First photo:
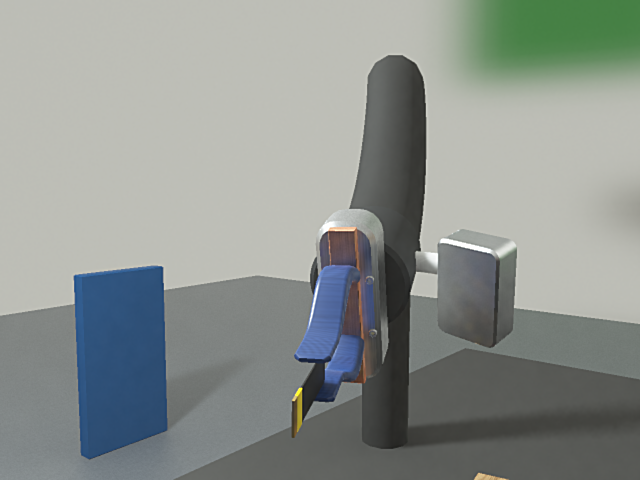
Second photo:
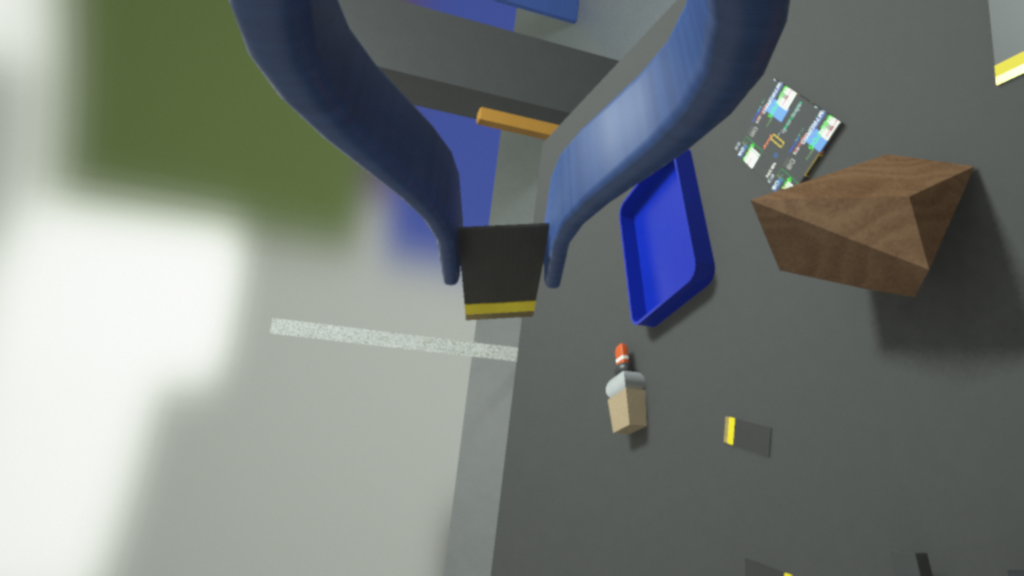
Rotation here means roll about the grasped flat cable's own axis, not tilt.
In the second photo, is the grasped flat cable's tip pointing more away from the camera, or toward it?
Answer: away
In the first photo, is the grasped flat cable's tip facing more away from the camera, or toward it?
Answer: toward
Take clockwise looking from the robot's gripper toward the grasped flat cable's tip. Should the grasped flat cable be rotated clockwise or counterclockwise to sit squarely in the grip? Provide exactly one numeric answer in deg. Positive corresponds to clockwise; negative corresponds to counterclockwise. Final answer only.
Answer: 6
